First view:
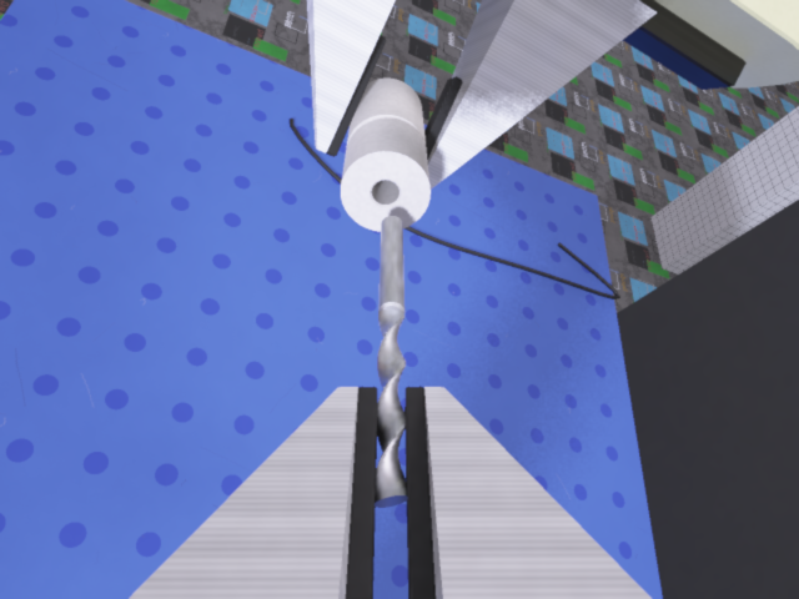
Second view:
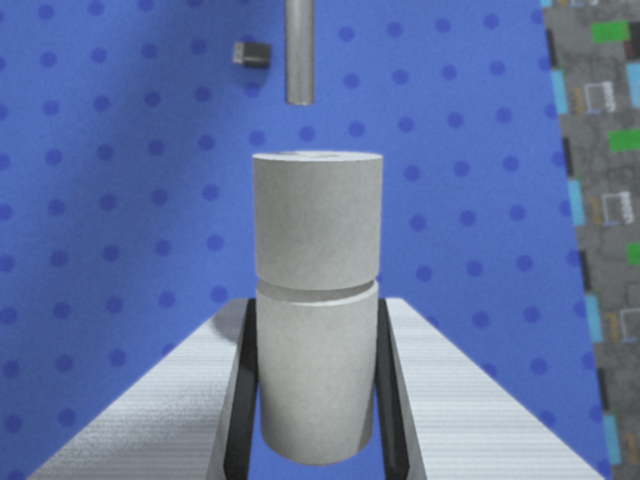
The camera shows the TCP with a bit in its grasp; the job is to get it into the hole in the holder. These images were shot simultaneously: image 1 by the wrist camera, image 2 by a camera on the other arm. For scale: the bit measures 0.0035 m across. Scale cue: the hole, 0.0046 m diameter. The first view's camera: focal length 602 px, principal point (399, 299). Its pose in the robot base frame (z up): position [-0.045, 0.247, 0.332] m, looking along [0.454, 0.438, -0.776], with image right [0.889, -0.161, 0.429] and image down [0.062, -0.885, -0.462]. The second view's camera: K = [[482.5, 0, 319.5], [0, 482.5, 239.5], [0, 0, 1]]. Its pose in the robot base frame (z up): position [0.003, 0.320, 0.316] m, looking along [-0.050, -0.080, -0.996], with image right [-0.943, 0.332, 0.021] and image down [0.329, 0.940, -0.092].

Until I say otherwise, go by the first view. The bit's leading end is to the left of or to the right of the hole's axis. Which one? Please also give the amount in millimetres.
right, 1.1 mm
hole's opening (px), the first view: (385, 193)
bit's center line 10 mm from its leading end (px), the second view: (299, 10)
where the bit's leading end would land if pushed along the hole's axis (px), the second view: (300, 154)
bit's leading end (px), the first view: (391, 223)
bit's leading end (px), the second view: (299, 105)
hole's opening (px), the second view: (317, 155)
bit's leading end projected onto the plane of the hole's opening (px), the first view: (391, 206)
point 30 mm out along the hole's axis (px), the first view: (383, 308)
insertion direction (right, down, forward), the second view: [0.00, 0.97, 0.24]
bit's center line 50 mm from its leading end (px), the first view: (391, 499)
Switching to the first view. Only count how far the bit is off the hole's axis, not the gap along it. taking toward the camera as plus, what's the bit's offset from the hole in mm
-2.4 mm
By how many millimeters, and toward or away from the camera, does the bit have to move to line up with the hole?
2.4 mm toward the camera.
